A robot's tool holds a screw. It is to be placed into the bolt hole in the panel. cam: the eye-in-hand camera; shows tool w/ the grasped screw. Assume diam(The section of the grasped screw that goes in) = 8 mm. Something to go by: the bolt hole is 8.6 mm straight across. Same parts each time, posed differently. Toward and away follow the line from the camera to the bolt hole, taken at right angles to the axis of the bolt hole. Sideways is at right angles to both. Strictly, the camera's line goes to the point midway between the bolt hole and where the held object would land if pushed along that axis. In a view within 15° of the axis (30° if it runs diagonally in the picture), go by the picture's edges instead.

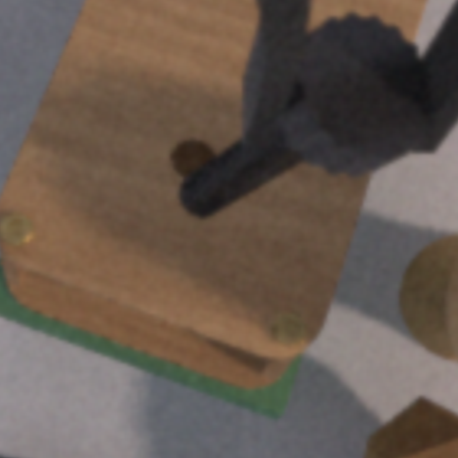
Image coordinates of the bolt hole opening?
[194, 158]

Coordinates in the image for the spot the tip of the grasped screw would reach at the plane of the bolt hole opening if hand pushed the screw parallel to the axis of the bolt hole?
[192, 220]

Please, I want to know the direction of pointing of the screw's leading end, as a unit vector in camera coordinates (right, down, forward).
[-0.34, 0.24, 0.91]

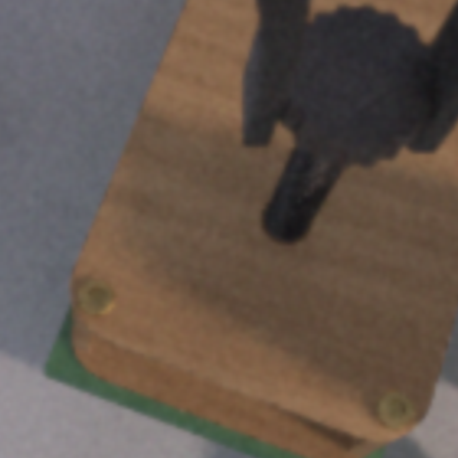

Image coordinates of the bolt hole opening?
[286, 220]

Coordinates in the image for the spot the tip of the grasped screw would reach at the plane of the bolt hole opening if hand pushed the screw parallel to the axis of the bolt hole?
[286, 220]

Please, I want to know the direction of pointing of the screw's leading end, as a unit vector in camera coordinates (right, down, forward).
[-0.05, 0.34, 0.94]
